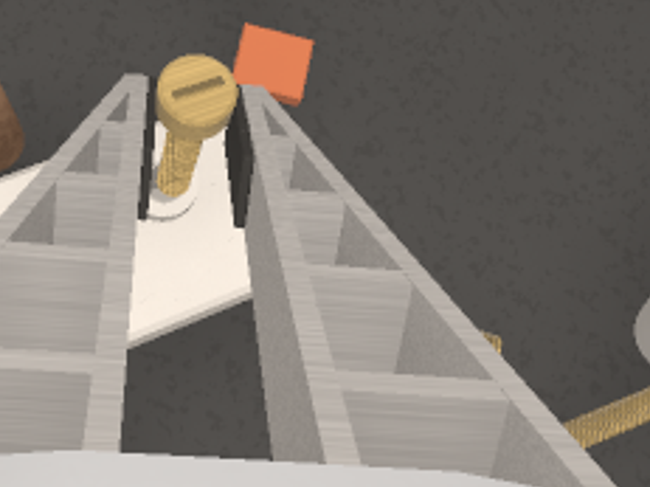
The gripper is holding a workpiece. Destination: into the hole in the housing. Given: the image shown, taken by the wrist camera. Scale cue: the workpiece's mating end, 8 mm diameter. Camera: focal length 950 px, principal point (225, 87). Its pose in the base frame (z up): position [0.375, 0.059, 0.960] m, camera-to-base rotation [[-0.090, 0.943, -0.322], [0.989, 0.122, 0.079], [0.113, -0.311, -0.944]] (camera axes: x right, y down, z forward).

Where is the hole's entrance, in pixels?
(163, 181)
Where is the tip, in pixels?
(173, 181)
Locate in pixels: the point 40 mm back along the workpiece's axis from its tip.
(193, 107)
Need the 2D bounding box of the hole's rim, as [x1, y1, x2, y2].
[145, 163, 182, 200]
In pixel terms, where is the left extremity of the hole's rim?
(145, 181)
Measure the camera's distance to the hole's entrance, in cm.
23.0 cm
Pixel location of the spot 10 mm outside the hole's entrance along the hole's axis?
(166, 172)
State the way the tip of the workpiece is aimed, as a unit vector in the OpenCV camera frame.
[-0.15, 0.45, 0.88]
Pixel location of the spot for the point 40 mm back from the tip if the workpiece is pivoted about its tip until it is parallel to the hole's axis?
(185, 136)
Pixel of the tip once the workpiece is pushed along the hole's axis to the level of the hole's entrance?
(171, 188)
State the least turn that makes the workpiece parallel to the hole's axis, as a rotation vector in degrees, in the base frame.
[1, 9, 0]
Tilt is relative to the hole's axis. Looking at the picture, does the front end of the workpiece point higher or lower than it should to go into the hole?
lower
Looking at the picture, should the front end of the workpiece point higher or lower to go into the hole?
higher
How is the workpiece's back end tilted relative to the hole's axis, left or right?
Right
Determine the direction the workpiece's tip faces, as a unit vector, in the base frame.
[0.15, -0.02, -0.99]
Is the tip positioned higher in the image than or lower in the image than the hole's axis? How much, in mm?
Lower, 1.4 mm
